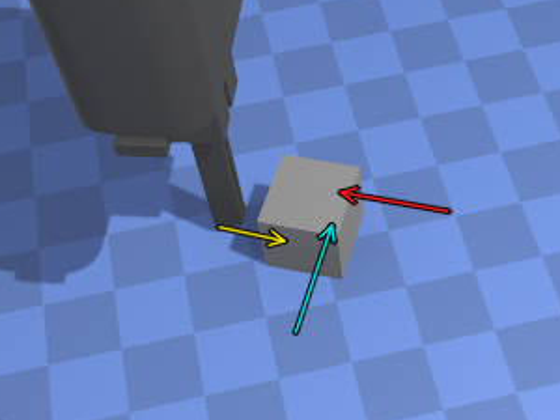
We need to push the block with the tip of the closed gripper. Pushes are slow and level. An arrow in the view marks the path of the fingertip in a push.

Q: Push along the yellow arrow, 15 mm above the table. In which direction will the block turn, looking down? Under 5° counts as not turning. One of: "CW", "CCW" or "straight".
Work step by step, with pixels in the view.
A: The push goes from (218, 227) to (284, 241).
In the view, it goes mostly right.
The center of mass is at (312, 217).
The push's line passes below the center of mass.
Pushing right, below the center of mass, turns it counterclockwise.
Answer: CCW
